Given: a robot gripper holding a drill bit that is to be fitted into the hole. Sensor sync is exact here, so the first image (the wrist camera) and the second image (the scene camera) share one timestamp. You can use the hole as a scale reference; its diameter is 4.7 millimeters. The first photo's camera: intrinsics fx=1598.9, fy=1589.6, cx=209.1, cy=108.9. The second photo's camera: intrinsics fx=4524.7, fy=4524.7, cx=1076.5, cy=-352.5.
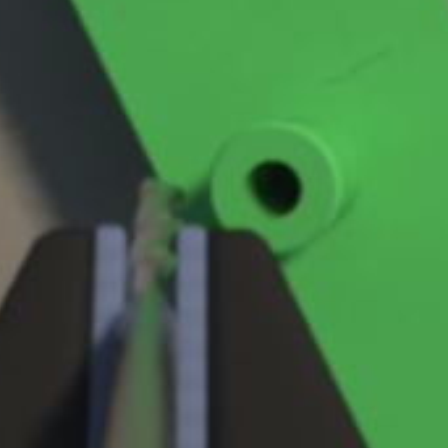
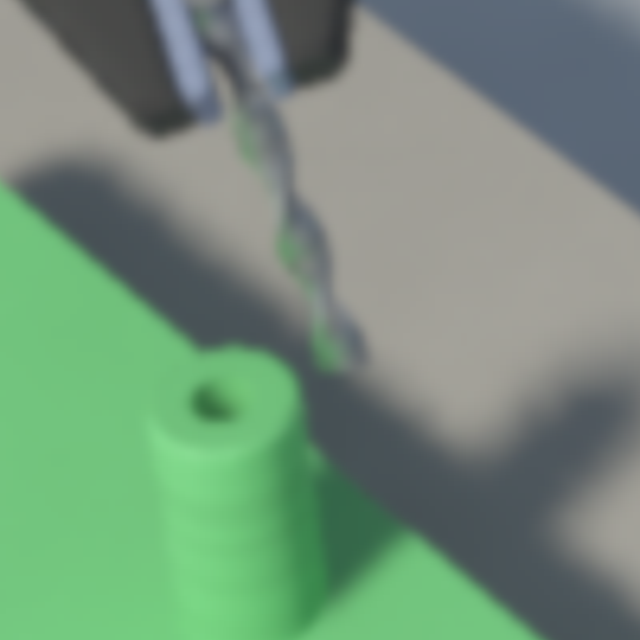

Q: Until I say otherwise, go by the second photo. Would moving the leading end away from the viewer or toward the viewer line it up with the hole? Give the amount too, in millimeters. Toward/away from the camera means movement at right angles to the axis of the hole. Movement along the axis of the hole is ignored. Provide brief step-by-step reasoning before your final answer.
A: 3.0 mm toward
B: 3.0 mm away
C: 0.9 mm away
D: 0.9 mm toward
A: Leading end at (346, 363), hole at (223, 399)
Gap along the axis ≈ 0.6 mm
Pushed straight in, it lands at (347, 369)
Its miss has a component of 8.9 px away from the viewer
Scale that way ≈ 9.89 px/mm
Offset = 8.9 / 9.89 = 0.9 mm
So: D
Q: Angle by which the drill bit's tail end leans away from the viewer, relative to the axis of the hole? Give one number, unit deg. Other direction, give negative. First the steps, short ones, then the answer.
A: If it were straight, the drill bit would be seen about 47° from end-on
It's seen about 57° from end-on
Its tail end leans 57 - 47 = 10° away from the viewer, so its leading end points toward the viewer
So: 10
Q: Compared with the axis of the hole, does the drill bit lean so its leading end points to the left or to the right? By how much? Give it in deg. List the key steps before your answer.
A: Leading end at (346, 363)
20 mm back along its center line: (259, 132)
If it were straight, that would be at (319, 149)
The difference has a component of 56.0 px to the left
At about 14.91 px/mm, that's 56.0 / 14.91 = 3.8 mm
Its tail end leans asin(3.8 / 20) = 11° that way, so its leading end points to the right
So: right, 11 degrees
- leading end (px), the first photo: (162, 190)
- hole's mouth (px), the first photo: (272, 189)
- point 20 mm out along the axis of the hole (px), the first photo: (232, 208)
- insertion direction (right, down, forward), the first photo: [0.18, -0.02, 0.98]
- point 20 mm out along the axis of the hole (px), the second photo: (190, 185)
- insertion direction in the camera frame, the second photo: [0.00, 0.82, 0.58]
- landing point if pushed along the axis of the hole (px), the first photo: (164, 190)
